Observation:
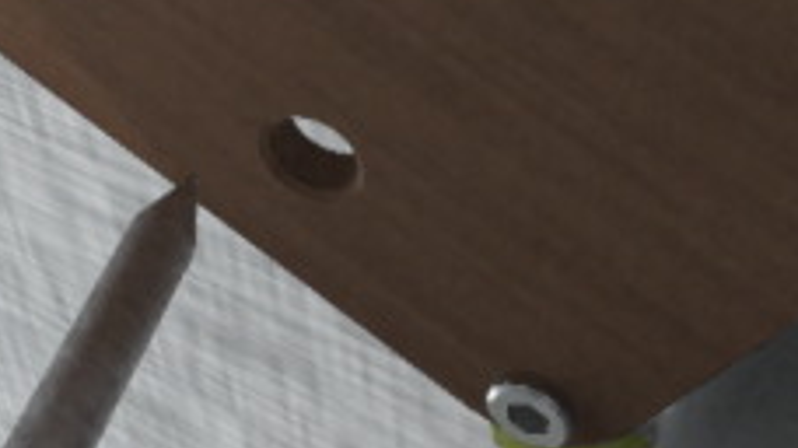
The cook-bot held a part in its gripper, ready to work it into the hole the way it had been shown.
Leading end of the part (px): (194, 179)
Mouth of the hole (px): (310, 159)
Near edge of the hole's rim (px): (326, 133)
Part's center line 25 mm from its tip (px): (66, 416)
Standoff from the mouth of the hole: 6 mm
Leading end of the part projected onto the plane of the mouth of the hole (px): (227, 123)
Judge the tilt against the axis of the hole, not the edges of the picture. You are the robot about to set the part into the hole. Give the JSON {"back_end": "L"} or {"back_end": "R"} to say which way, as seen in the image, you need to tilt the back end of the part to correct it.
{"back_end": "L"}
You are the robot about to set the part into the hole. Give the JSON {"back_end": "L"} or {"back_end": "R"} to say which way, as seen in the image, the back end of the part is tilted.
{"back_end": "R"}
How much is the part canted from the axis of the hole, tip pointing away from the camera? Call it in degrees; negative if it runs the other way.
8
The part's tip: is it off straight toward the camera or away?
Away, by 8°.
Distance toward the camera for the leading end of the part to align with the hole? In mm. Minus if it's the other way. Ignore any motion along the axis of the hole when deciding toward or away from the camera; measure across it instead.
1
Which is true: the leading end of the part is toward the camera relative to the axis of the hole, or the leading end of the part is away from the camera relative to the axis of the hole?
Away
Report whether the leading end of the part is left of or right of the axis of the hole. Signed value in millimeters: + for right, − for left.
-6
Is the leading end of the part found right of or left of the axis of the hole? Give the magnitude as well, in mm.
Left, 6 mm
